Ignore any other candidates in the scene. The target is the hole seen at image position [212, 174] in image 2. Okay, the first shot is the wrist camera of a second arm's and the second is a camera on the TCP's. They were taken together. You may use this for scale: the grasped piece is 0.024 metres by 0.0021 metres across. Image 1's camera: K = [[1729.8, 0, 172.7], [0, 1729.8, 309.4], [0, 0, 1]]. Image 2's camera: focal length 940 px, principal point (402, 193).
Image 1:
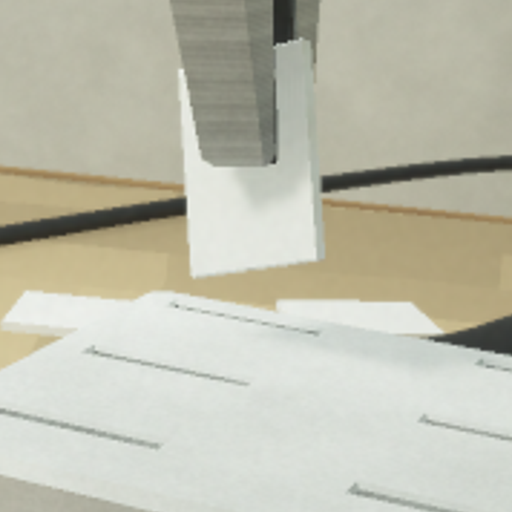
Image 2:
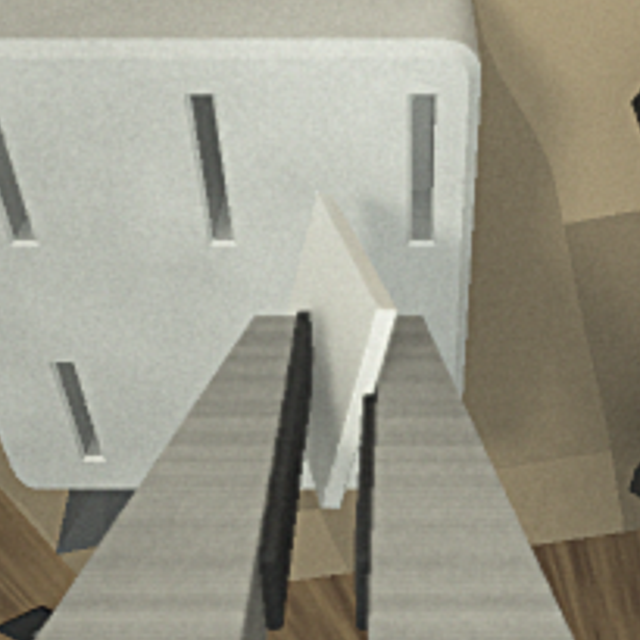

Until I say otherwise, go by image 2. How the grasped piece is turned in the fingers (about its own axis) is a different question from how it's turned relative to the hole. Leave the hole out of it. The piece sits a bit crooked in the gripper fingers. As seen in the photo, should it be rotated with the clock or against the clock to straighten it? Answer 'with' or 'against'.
against

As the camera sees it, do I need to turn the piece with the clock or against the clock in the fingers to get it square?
against

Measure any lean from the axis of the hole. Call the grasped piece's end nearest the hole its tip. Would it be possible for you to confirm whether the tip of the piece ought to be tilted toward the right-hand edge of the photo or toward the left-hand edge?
It ought to be tilted toward the right-hand edge.

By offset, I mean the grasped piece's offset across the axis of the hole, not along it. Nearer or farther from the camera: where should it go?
nearer

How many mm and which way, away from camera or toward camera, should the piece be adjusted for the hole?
4.0 mm toward the camera.

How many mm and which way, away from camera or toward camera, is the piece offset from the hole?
4.0 mm away from the camera.

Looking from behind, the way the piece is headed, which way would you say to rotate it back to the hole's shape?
Counterclockwise.

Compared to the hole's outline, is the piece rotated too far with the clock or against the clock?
with

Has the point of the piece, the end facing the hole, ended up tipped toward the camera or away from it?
Away from it

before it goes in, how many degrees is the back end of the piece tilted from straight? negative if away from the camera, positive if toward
+19°

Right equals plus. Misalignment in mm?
14.7 mm

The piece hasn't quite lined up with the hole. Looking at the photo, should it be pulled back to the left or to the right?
It should be pulled back to the left.
